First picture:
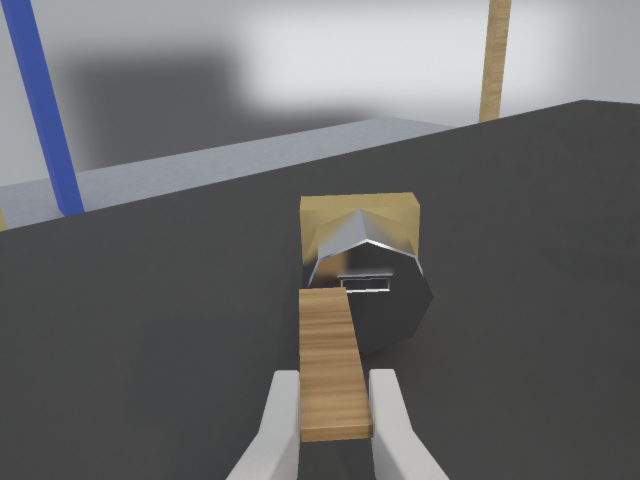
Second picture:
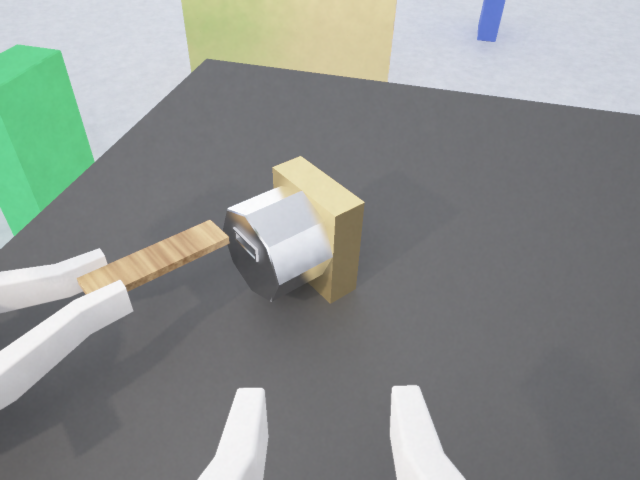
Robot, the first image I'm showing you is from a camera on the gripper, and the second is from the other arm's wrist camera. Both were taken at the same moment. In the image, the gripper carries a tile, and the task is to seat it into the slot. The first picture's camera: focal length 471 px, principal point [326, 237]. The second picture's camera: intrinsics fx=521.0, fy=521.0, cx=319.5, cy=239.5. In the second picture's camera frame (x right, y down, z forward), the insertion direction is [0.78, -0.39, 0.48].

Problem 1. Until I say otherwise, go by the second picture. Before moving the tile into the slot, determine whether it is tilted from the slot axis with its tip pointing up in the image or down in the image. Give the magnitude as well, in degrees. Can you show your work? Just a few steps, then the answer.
Tip at [219, 231]
50 mm back along its center line: [148, 263]
If it were straight, that would be at [147, 263]
The difference has a component of 1.1 px down in the image
At about 1.66 px/mm, that's 1.1 / 1.66 = 0.7 mm
Its tail end leans asin(0.7 / 50) = 1° that way, so its tip points up in the image
So: up, 1 degree

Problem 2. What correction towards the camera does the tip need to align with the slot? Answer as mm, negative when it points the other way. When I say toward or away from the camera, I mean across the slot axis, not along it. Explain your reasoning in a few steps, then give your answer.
The second picture: tip at [219, 231], slot at [244, 244]
The first picture: tip at [322, 293], slot at [365, 285]
Let g be the gap along the axis, d the offset away from the second picture's camera, and s the offset downward in the second picture
s ≈ -14.4 mm
In the second picture it looks 10.6 mm out along the axis: 0.93 g + 0.36 d + 0.01 s = 10.6
In the first picture it looks -20.8 mm across the axis (right is positive): -0.82 d + 0.57 s = -20.8
Solving: g = 5.6 mm, d = 15.4 mm
So: +15.4

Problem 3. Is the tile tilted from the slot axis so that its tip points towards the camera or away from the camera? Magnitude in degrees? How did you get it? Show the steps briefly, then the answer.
If it were straight, the tile would be seen about 71° from end-on
It's seen about 68° from end-on
Its tail end leans 71 - 68 = 3° towards the camera, so its tip points away from the camera
So: away, 3 degrees

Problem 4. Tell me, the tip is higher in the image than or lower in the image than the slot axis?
higher
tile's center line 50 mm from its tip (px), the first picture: [329, 356]
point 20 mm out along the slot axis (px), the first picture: [369, 307]
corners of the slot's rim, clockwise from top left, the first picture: [342, 281], [388, 279], [388, 289], [342, 291]
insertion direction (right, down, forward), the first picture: [-0.01, -0.40, 0.92]
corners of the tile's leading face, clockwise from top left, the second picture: [210, 219], [229, 236], [229, 243], [210, 226]
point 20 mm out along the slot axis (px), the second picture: [216, 257]
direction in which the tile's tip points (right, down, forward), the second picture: [0.75, -0.40, 0.53]
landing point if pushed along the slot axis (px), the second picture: [227, 228]
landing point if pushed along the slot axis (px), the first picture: [322, 287]
